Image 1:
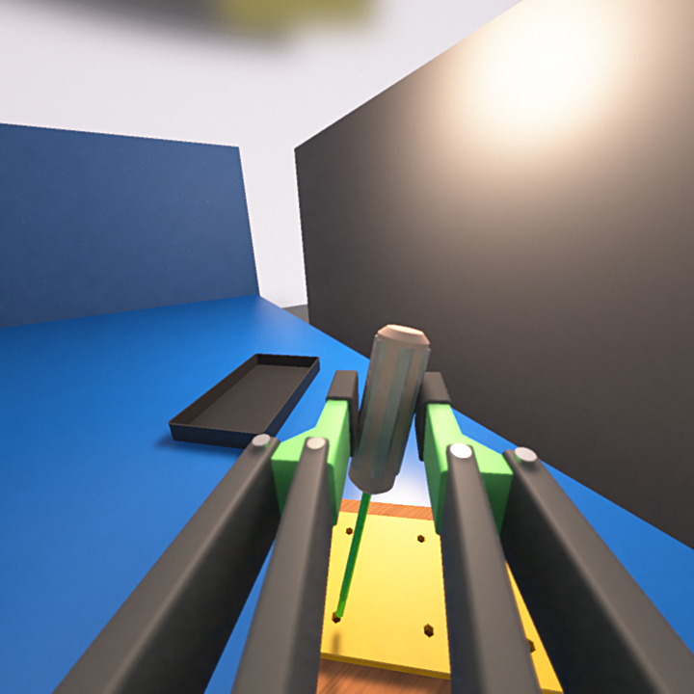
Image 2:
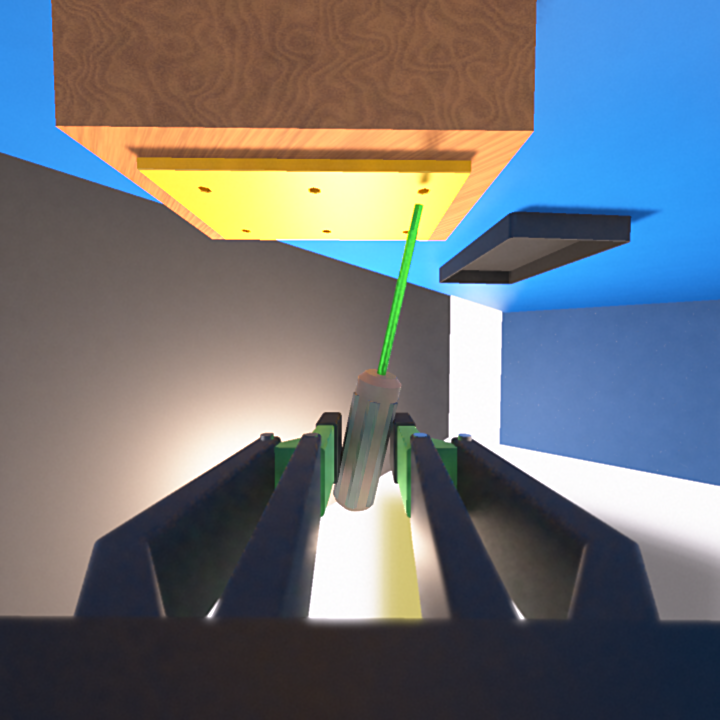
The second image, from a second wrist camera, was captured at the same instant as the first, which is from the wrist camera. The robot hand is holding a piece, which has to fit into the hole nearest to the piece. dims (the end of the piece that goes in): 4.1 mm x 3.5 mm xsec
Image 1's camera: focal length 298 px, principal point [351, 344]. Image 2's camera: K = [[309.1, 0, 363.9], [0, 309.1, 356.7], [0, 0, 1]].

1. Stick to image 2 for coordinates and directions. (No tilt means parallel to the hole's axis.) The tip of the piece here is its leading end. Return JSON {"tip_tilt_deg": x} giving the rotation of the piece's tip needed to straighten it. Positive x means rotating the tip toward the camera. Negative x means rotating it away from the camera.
{"tip_tilt_deg": -8}
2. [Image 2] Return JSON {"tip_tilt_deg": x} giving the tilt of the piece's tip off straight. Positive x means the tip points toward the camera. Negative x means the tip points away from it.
{"tip_tilt_deg": 8}
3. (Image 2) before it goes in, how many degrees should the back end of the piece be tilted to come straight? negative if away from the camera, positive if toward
+8°
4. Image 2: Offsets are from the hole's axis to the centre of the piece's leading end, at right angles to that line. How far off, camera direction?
1.6 mm too close to the camera.
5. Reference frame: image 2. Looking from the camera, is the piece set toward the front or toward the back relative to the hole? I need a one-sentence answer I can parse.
It is set toward the front.
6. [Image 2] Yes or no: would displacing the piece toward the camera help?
No
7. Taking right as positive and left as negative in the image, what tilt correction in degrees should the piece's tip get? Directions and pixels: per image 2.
-13°
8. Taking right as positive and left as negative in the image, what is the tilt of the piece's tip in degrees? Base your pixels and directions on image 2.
13°
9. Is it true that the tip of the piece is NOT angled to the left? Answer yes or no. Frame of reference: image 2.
yes
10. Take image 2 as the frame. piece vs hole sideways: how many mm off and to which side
1.7 mm, left
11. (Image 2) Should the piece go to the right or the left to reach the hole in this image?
The right
